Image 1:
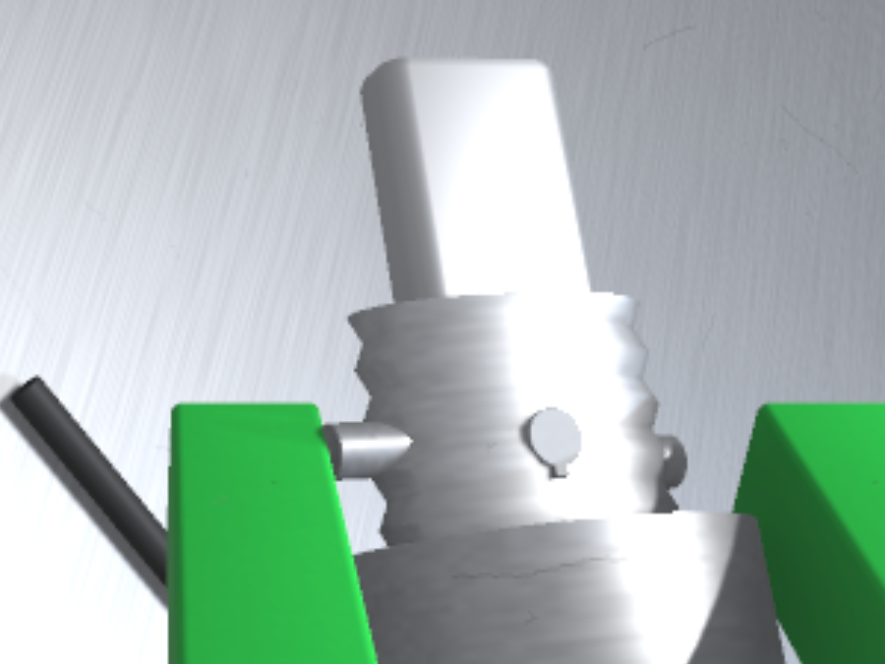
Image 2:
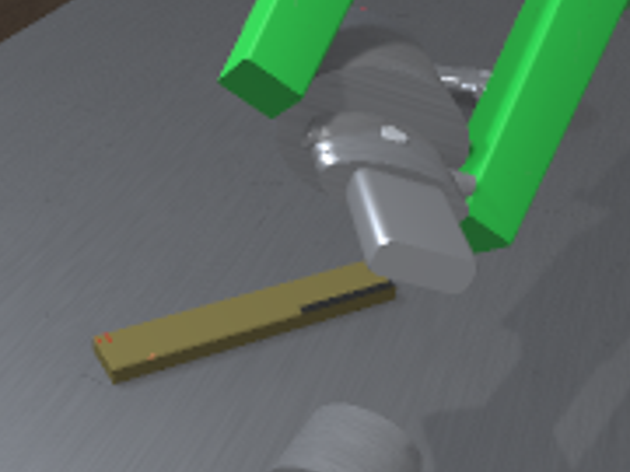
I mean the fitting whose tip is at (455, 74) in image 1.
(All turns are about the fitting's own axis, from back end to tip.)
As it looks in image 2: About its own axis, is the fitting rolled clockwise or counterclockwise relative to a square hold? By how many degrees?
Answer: Counterclockwise, 17 deg
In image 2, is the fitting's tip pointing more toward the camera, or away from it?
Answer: Toward
